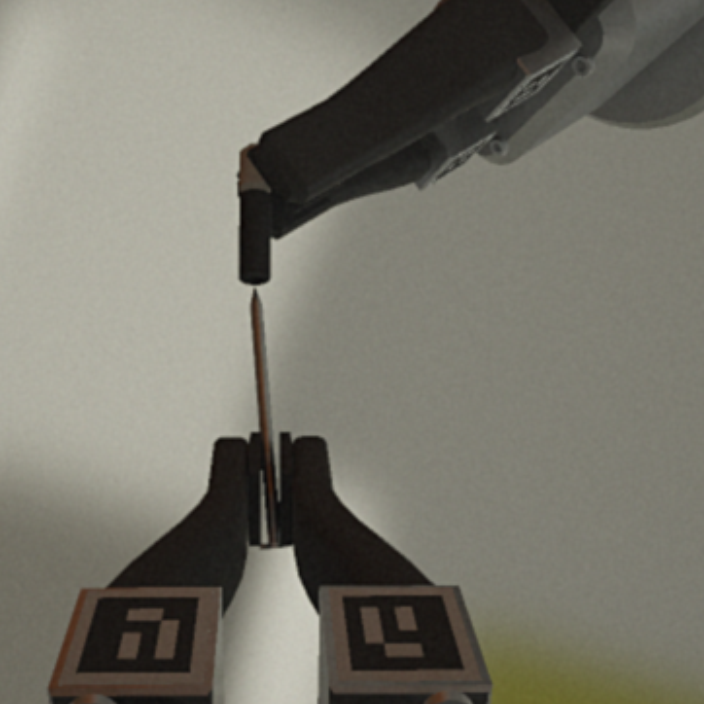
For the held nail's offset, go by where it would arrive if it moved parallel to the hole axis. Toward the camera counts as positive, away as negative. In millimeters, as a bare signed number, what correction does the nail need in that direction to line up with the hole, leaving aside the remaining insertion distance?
3
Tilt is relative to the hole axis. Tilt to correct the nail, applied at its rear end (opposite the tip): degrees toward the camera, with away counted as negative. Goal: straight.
2°
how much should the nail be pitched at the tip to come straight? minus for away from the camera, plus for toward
-2°
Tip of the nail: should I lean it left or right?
Right.
